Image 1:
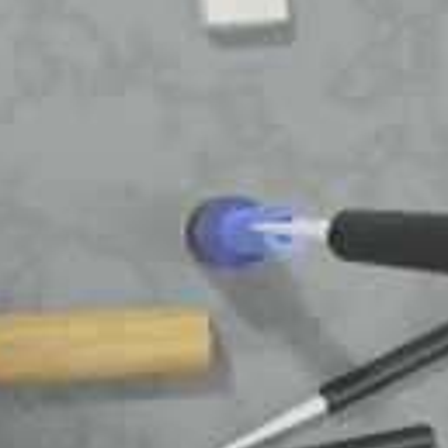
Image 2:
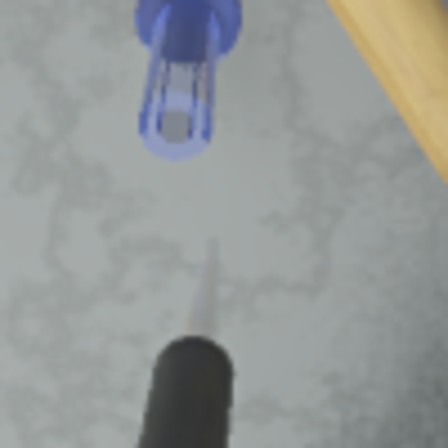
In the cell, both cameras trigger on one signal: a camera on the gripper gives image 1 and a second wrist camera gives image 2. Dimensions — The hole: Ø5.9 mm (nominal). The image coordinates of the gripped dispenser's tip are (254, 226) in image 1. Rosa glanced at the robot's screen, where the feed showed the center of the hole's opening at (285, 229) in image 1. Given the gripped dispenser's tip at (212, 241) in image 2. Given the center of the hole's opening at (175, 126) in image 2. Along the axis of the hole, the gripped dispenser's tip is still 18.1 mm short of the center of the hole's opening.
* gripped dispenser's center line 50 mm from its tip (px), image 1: (363, 236)
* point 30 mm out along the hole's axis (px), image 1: (326, 226)
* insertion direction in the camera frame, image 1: [-0.45, 0.00, 0.89]
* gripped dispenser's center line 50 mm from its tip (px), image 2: (191, 390)
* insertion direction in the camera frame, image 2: [-0.02, -0.31, 0.95]
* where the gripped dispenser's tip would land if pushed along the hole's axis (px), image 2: (215, 187)
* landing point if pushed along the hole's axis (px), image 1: (234, 228)
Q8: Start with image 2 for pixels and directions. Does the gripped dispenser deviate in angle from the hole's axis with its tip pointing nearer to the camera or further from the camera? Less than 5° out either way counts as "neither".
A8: further
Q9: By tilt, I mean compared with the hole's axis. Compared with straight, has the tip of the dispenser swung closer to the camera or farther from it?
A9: farther
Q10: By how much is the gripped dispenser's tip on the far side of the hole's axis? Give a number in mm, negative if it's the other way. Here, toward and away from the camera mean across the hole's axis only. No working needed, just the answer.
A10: 9.8
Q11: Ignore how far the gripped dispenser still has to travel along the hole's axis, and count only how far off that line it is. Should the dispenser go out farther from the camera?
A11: No
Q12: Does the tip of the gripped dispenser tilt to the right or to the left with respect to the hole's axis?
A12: right
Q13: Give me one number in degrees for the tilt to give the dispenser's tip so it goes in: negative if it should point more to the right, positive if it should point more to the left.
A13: +2°
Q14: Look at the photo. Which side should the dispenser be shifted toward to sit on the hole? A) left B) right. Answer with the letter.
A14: A
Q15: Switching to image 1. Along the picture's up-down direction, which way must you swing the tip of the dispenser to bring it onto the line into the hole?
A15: Downward
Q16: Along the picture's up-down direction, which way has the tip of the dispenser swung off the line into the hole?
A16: Upward
